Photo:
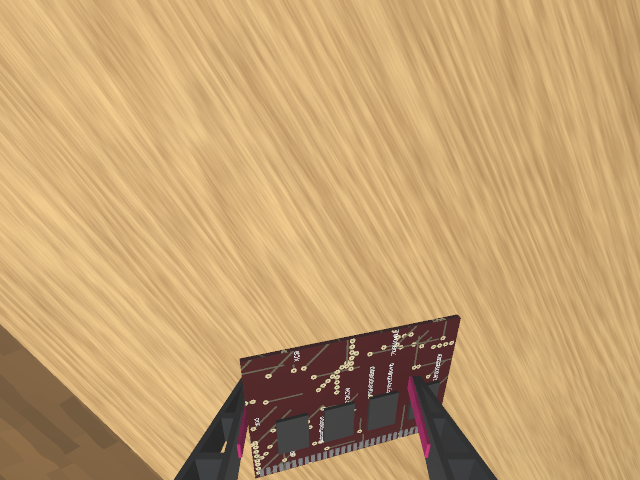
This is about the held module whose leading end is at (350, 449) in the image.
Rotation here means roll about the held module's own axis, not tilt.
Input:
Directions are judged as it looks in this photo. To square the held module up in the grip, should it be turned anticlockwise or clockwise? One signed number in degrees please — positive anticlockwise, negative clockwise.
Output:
-16
